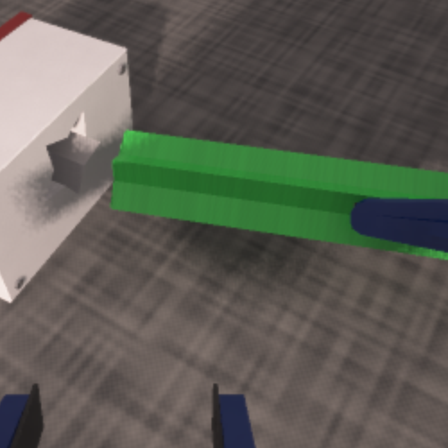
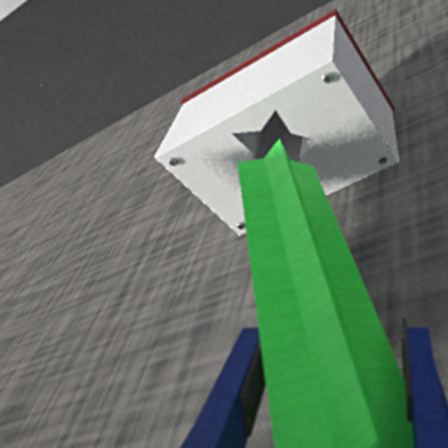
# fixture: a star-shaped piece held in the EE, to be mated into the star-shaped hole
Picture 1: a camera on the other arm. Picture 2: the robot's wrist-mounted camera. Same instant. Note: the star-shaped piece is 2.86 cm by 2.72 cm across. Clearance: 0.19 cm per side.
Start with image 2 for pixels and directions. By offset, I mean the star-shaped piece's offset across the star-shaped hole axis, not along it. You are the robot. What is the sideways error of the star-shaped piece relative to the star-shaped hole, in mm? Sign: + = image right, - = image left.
+1.5 mm
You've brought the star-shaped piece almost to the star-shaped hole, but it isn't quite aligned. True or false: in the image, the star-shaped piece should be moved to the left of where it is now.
True
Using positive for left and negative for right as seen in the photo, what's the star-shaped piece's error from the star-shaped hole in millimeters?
-1.5 mm
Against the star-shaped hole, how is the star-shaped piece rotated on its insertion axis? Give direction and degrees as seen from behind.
Clockwise 7°
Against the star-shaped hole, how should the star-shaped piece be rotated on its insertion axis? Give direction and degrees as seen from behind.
Anticlockwise 7°
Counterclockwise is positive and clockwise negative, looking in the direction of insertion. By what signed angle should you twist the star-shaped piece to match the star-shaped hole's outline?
+7°
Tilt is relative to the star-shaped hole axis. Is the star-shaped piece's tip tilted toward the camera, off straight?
No.
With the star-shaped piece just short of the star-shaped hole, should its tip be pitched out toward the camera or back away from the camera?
Out toward the camera
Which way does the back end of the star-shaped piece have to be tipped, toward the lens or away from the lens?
Away from the lens
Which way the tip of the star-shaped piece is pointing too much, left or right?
It points too much to the left.
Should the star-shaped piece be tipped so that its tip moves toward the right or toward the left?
Its tip should move toward the right.
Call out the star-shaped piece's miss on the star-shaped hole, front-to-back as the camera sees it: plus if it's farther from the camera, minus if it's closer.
-1.8 mm
